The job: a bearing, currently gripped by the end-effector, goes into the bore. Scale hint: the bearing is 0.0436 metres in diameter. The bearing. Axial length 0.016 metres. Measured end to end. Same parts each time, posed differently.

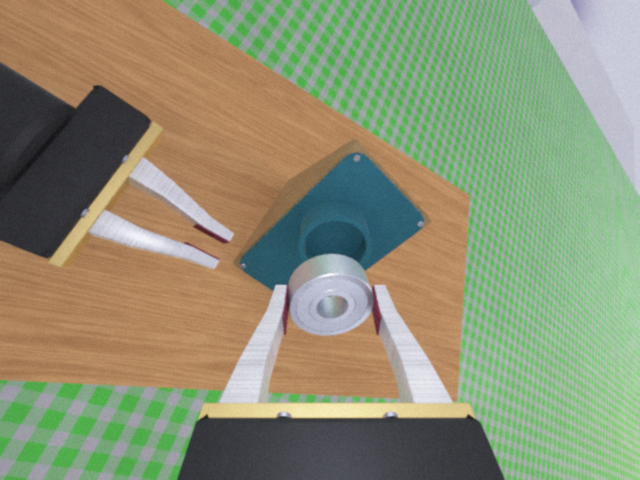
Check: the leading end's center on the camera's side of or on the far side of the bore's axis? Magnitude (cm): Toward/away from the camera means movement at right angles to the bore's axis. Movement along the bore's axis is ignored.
1.09 cm to the camera's side
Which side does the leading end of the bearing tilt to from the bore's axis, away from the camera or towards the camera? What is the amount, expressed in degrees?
1° towards
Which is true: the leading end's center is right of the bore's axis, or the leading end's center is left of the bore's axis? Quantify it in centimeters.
0.57 cm left
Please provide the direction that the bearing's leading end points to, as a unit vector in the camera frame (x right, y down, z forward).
[-0.12, -0.55, 0.83]
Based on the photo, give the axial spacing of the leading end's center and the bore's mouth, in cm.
5.17

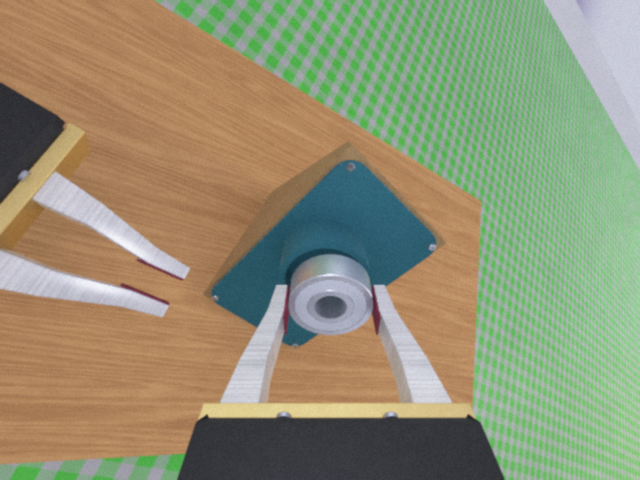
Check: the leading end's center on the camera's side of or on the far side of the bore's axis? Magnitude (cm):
0.00 cm
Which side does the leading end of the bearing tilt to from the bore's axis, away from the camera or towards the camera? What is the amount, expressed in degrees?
1° towards
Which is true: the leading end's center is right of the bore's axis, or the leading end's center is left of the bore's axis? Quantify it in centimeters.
0.31 cm right
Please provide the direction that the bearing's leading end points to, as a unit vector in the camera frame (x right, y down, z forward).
[0.02, -0.56, 0.83]
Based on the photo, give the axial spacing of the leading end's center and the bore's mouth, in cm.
0.36

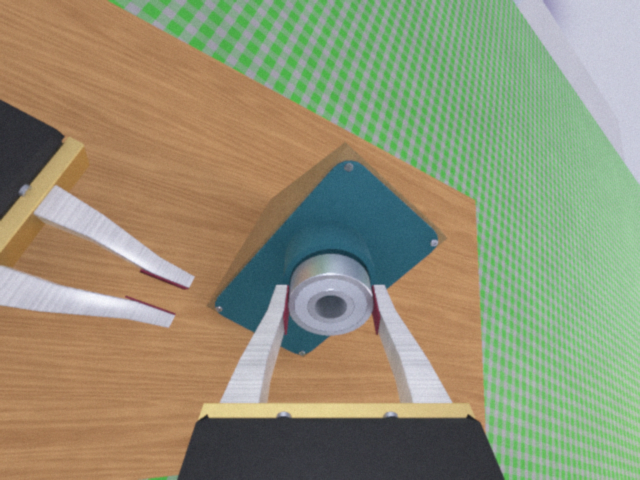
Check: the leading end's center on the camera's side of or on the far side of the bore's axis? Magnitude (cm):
0.00 cm
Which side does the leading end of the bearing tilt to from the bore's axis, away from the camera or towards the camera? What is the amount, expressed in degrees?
2° towards
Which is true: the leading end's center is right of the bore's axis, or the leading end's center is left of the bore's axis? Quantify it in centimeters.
0.01 cm left
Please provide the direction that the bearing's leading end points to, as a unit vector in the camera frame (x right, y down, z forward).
[0.00, -0.54, 0.84]
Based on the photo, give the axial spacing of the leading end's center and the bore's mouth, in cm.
0.23
